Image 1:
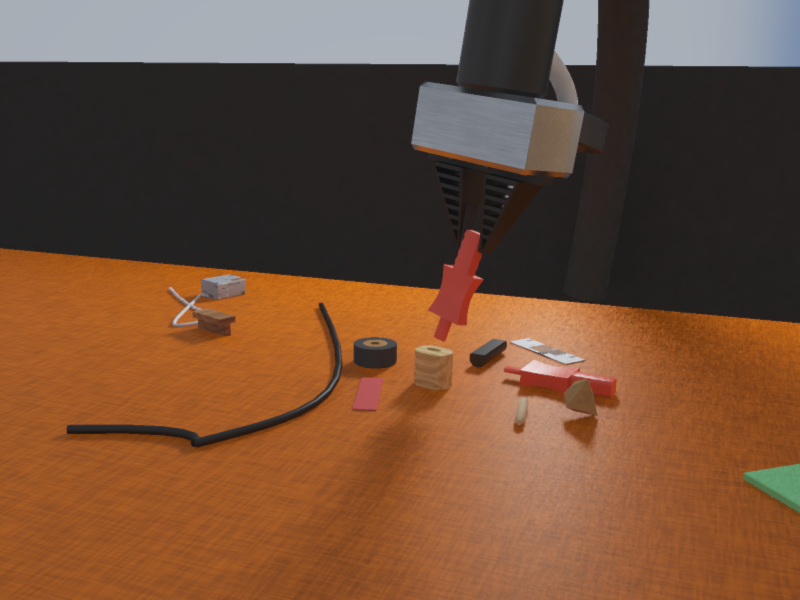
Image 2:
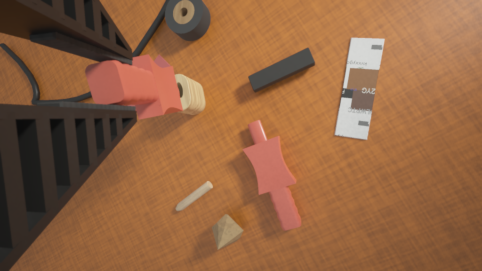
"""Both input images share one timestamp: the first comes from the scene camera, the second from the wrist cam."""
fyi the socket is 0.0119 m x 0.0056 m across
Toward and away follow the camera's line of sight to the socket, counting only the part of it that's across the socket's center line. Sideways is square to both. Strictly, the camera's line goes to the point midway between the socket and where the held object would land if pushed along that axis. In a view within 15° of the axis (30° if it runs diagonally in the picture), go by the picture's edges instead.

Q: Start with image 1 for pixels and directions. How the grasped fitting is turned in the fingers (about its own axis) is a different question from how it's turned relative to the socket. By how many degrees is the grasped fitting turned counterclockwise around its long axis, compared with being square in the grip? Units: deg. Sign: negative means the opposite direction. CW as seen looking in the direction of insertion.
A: 9
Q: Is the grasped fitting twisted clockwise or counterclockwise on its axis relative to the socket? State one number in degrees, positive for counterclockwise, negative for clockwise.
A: -2
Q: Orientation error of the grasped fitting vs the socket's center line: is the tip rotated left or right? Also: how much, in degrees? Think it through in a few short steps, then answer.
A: Tip at (439, 339)
50 mm back along its center line: (462, 275)
If it were straight, that would be at (441, 271)
The difference has a component of 21.4 px right
At about 1.4 px/mm, that's 21.4 / 1.4 = 15.3 mm
Its rear end leans asin(15.3 / 50) = 18° that way, so its tip points left
So: Left, 18°
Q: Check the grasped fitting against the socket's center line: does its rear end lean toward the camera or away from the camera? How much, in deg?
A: Away, 4°
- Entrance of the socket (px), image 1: (433, 349)
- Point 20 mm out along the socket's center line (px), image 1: (434, 323)
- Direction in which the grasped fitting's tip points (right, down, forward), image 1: [-0.32, 0.93, 0.19]
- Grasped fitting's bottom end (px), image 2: (176, 91)
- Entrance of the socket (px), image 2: (179, 90)
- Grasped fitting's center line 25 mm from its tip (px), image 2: (163, 90)
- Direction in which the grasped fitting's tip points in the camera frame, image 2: [0.00, -0.17, 0.99]
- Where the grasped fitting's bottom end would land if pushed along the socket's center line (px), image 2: (182, 93)
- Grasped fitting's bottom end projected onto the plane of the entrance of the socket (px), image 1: (438, 349)
